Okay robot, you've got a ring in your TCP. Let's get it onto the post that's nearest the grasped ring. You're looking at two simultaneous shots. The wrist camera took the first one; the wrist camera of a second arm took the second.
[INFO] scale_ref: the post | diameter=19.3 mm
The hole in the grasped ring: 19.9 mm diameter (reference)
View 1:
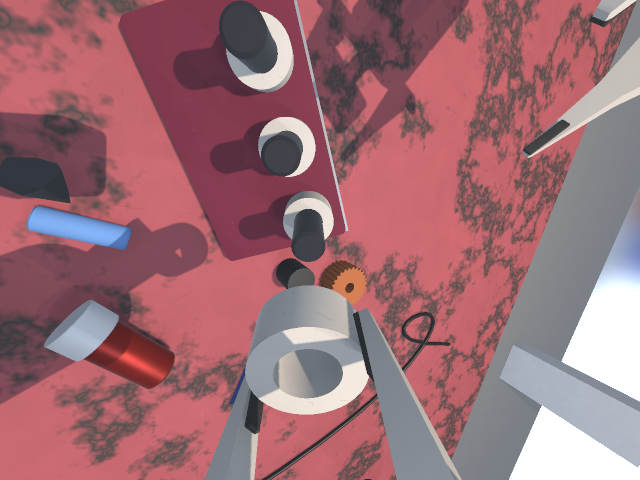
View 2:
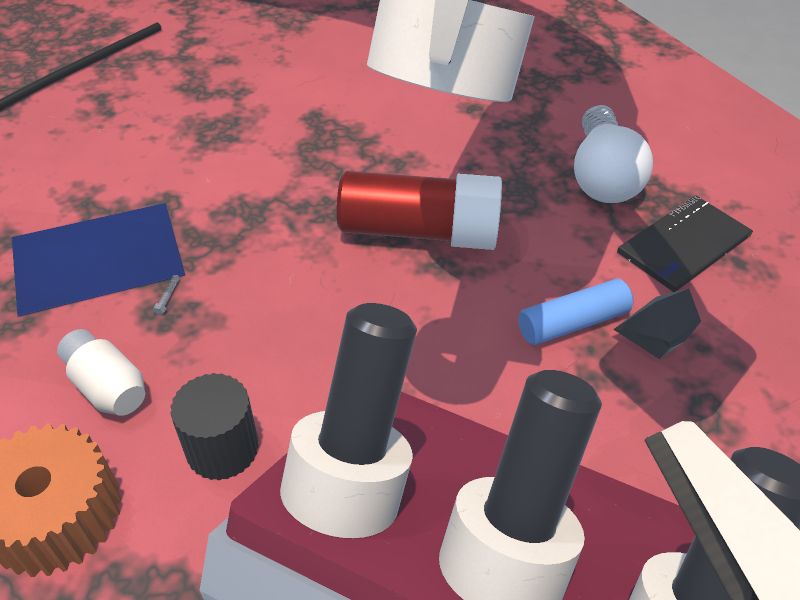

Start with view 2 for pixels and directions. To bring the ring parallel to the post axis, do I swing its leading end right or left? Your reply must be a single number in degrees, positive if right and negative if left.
0.0
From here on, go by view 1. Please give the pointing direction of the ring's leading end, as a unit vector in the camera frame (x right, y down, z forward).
[-0.03, -0.42, 0.91]
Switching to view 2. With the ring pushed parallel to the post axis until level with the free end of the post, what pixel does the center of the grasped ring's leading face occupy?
(383, 315)
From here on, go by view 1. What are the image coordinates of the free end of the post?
(308, 248)
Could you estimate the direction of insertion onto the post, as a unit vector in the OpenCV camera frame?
[-0.03, -0.42, 0.91]
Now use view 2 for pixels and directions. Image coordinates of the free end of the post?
(383, 315)
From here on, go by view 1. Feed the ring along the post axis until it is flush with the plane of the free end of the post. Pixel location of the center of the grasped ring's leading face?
(308, 248)
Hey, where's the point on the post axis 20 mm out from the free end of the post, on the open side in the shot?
(308, 266)
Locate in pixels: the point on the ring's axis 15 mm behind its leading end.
(307, 363)
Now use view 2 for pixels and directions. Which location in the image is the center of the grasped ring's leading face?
(439, 82)
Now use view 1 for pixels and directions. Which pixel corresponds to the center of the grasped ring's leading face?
(307, 327)
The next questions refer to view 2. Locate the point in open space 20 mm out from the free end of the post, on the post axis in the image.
(400, 245)
